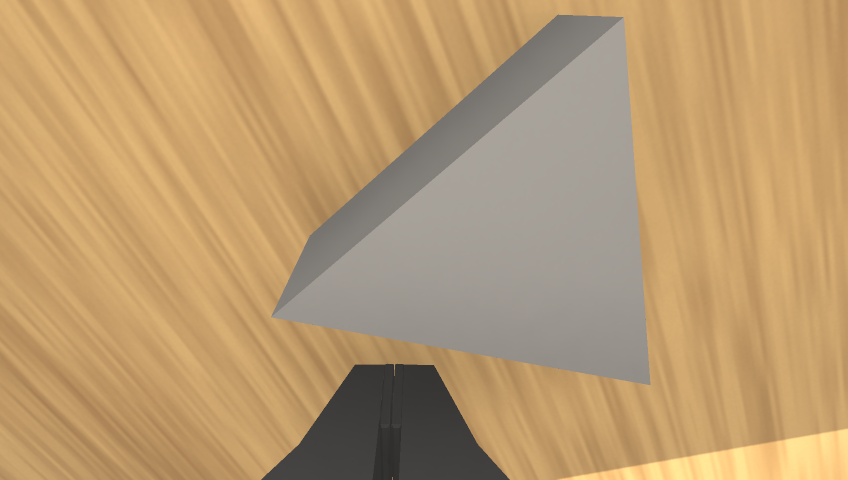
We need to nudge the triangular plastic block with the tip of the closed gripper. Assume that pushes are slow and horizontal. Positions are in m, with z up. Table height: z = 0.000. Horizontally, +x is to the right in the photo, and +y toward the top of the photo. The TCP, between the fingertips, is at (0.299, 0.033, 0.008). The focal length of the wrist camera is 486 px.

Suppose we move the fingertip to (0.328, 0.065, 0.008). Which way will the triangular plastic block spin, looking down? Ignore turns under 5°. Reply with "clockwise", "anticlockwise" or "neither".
anticlockwise

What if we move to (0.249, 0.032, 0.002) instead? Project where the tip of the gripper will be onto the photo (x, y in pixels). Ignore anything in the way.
(180, 382)
